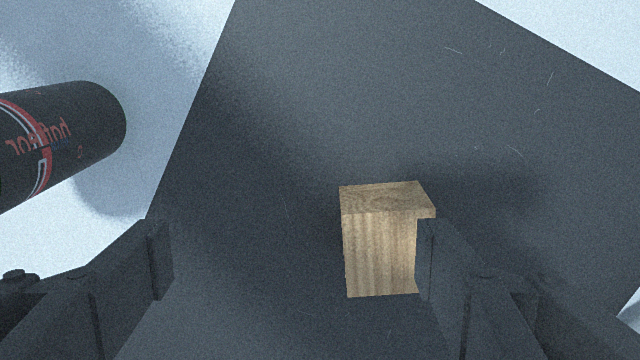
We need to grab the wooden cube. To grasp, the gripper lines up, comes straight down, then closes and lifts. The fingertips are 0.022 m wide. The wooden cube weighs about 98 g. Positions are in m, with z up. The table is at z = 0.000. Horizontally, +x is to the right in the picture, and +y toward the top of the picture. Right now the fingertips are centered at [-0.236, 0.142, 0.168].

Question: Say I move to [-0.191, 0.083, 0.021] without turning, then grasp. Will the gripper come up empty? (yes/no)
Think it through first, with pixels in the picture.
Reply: Open fingertips: [315, 235] and [437, 234]
Their height above the table: 0.021 m
Way in: clear.
The fingers overlap it by 0.033 m from their tips.
Width at the pads: 0.055 m
Once gripped, the pads press on it head-on.
Weight: about 98 g
Center of mass: [384, 235], 0.002 m horizontally from the middle of where it's gripped
The pads can hold that.
Answer: no
